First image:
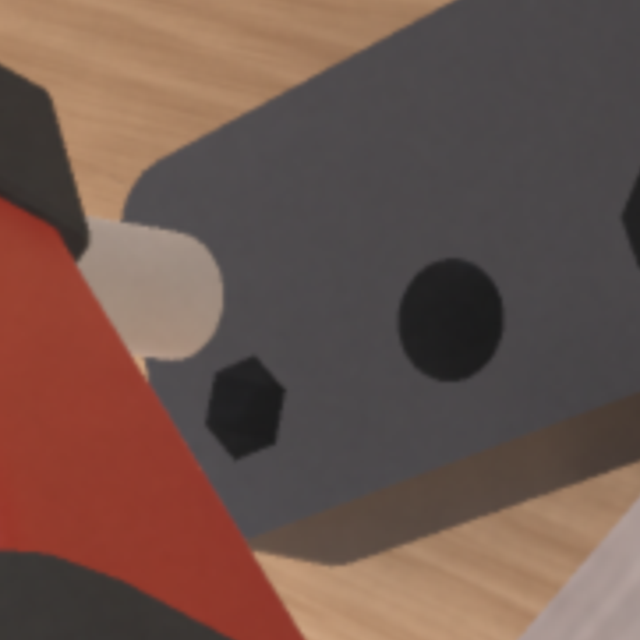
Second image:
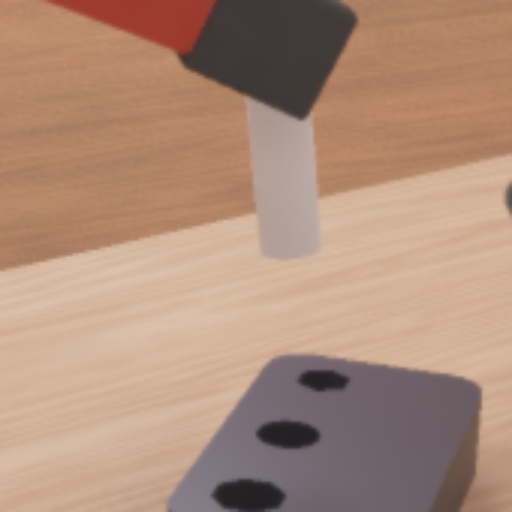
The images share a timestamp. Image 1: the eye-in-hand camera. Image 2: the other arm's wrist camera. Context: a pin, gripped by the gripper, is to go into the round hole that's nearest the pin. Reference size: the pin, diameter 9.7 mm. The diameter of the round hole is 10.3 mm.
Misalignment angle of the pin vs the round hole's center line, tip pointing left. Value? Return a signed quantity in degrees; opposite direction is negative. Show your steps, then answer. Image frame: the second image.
Tip at [290, 248]
20 mm back along its center line: [280, 125]
If it were straight, that would be at [296, 124]
The difference has a component of 16.2 px left
At about 6.62 px/mm, that's 16.2 / 6.62 = 2.4 mm
Its back end leans asin(2.4 / 20) = 7° that way, so its tip points right
Answer: -7
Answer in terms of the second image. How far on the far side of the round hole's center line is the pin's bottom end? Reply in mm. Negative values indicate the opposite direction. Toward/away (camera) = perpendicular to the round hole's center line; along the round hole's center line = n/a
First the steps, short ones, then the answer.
The second image: tip at [290, 248], round hole at [288, 434]
The first image: tip at [171, 295], round hole at [449, 319]
Let g be the gap along the axis, d the offset away from the second image's camera, and s the offset to the right in the second image
s ≈ -1.0 mm
In the second image it looks 28.8 mm out along the axis: 0.9 g + 0.43 d = 28.8
In the first image it looks 4.5 mm across the axis (down is positive): 0.76 d - 0.65 s = 4.5
Solving: g = 29.6 mm, d = 5.1 mm
Answer: +5.1
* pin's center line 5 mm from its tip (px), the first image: [129, 289]
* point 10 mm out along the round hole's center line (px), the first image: [373, 296]
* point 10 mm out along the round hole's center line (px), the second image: [291, 376]
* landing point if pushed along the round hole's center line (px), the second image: [282, 420]
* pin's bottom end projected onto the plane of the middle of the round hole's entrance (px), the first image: [410, 364]
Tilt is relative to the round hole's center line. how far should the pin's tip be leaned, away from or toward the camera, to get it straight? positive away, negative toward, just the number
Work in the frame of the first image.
-6°
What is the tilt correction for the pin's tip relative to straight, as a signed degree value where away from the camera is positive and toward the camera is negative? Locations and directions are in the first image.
-6°
